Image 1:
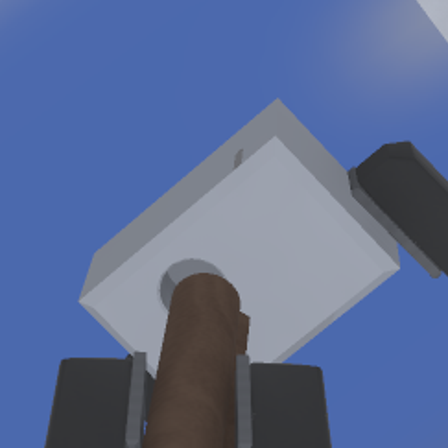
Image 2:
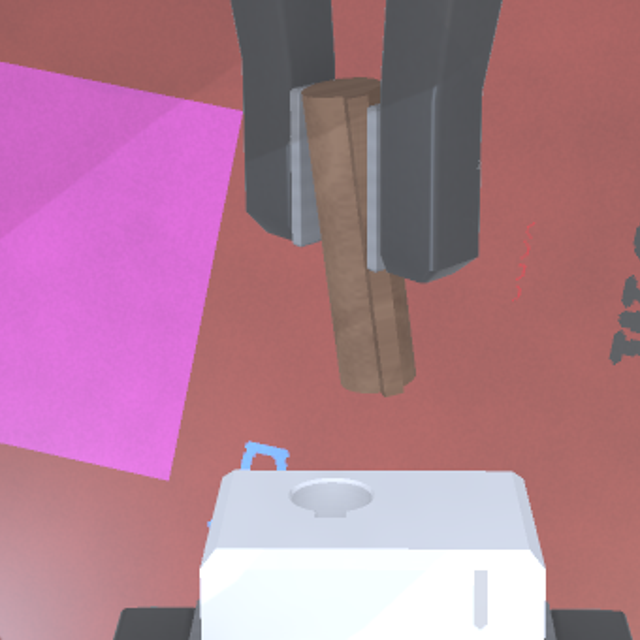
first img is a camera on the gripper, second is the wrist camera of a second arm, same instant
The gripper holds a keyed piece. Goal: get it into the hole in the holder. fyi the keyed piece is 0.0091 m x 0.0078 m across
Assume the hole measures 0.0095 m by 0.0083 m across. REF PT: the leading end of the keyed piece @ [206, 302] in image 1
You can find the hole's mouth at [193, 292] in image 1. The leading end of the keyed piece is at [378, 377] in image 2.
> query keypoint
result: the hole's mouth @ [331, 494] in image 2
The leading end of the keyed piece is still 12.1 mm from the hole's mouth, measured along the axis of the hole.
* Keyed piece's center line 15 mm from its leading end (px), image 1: [192, 384]
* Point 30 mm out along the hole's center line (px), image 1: [172, 419]
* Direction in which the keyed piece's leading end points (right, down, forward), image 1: [0.10, -0.39, 0.92]
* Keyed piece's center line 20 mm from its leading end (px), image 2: [354, 192]
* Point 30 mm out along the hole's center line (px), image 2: [330, 210]
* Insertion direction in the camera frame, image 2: [0.00, 0.98, 0.20]
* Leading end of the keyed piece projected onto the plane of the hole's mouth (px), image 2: [378, 488]
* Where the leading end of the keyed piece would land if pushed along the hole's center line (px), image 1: [212, 258]
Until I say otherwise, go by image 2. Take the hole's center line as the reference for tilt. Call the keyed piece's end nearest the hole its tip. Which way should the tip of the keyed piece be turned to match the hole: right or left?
Left
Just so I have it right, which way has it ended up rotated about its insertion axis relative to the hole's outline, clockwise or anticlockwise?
Anticlockwise
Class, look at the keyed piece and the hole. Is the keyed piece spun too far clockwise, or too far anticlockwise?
anticlockwise
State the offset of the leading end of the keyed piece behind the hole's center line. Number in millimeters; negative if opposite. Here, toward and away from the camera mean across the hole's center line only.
+1.7
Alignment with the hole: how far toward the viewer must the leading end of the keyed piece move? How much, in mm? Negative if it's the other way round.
+1.7
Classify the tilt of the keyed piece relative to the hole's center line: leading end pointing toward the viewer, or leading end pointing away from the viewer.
Away
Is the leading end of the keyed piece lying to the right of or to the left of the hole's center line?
Right
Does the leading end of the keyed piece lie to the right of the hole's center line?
Yes
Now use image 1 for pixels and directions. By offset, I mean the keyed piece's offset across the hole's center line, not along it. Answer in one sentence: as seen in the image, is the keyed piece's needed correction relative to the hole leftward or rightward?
Its needed correction is leftward.
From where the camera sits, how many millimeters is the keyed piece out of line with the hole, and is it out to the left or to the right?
1.6 mm, to the right
